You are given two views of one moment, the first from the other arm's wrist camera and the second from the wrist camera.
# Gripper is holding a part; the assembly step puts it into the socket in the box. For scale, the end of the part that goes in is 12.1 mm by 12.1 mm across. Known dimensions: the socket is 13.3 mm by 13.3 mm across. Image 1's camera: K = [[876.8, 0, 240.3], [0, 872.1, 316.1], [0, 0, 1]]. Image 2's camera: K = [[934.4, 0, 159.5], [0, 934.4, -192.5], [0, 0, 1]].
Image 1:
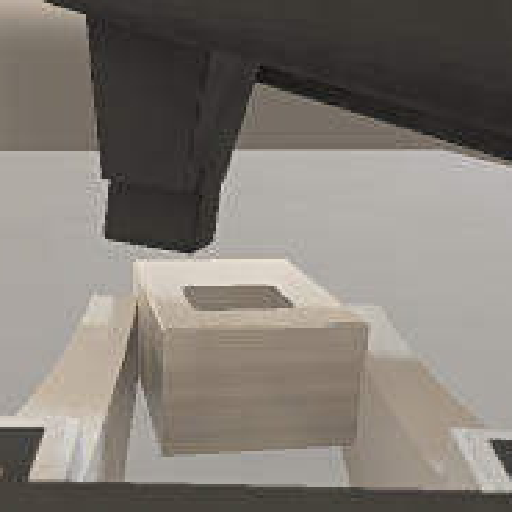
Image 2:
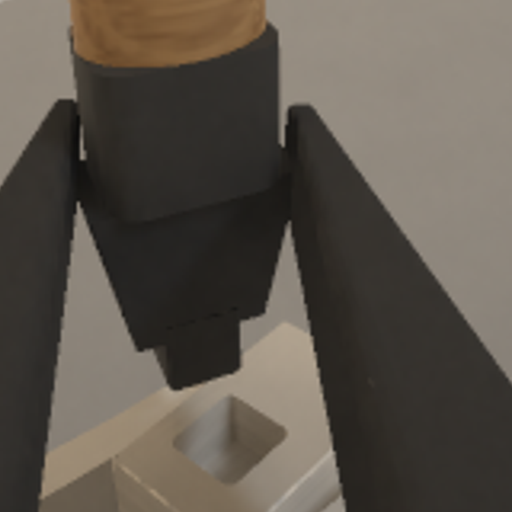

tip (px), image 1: [160, 241]
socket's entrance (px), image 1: [236, 297]
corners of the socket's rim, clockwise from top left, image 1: [179, 286], [273, 284], [298, 308], [194, 311]
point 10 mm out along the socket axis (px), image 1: [238, 222]
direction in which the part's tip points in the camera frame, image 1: [-0.14, 0.96, 0.24]
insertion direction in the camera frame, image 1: [-0.03, 0.96, 0.26]
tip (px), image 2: [194, 355]
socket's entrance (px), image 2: [229, 437]
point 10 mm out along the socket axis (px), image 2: [220, 376]
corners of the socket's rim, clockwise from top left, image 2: [168, 442], [229, 392], [291, 432], [230, 489]
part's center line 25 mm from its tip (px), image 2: [184, 215]
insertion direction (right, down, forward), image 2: [0.15, 0.98, 0.09]
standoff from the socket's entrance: 7 mm
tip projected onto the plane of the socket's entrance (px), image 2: [200, 396]
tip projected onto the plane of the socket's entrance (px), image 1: [160, 293]
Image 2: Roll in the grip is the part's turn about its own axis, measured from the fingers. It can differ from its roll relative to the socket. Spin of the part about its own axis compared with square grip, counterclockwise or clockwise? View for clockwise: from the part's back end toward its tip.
counterclockwise
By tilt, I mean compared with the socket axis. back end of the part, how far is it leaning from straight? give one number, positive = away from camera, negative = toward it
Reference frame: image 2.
-5°
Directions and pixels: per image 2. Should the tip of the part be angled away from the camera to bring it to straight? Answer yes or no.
no
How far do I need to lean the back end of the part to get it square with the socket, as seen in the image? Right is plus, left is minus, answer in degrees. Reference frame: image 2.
-4°
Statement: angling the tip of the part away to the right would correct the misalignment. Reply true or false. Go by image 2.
true
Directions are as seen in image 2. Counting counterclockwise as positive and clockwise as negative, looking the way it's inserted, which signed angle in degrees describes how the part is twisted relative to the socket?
-24°
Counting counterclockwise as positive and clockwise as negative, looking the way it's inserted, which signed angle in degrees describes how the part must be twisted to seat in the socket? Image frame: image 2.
24°
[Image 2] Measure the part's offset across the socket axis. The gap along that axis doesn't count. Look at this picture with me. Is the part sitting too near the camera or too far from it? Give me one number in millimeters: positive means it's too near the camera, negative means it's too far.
-10 mm
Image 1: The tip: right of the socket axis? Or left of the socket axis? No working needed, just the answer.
left
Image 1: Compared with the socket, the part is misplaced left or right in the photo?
Left
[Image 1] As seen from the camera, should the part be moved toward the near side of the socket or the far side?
near
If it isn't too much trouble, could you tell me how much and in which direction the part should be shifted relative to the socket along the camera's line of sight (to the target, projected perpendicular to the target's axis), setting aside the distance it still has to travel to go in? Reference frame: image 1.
2 mm toward the camera
